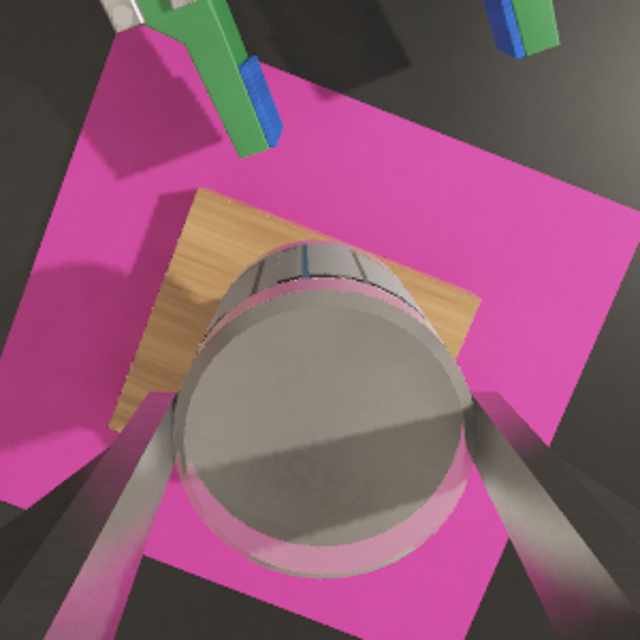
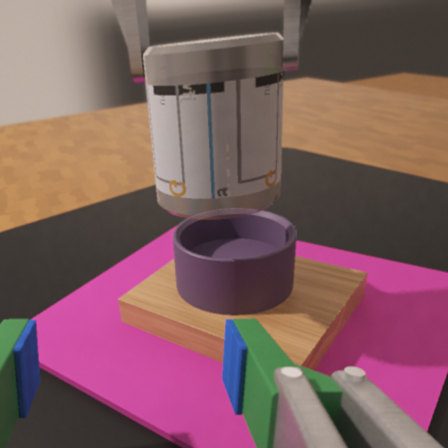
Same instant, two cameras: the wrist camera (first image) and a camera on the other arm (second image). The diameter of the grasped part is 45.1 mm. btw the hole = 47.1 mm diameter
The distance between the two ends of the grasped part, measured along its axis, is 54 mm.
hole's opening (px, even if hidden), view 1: (306, 401)
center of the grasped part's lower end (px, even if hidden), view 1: (316, 340)
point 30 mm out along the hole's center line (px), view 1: (304, 447)
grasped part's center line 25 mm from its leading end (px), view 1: (319, 378)
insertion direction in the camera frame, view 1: [0.02, -0.09, 1.00]
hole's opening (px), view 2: (233, 231)
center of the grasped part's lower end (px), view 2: (218, 199)
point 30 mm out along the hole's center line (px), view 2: (232, 163)
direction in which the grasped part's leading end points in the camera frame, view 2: [0.10, 0.88, 0.46]
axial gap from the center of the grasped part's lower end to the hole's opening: 23.0 mm
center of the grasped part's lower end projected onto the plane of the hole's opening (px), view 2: (219, 253)
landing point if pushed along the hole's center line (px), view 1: (315, 318)

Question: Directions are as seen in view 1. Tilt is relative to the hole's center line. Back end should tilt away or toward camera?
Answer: toward

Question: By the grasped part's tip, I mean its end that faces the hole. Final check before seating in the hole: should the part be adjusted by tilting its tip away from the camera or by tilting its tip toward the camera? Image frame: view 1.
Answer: It should be adjusted by tilting its tip 3° away from the camera.

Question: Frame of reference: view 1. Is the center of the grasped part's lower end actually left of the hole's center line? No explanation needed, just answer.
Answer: no

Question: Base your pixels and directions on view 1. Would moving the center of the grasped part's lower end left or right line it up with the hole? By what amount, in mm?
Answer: left, 1.9 mm

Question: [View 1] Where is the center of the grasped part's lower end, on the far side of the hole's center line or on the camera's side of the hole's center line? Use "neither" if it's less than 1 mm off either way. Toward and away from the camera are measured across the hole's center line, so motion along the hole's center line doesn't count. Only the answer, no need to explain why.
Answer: camera's side

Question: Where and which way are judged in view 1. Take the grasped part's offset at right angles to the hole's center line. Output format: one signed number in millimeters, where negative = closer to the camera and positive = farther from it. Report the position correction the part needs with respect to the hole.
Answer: 21.6

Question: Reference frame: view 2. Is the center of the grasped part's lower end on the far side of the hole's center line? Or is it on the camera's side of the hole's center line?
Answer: camera's side
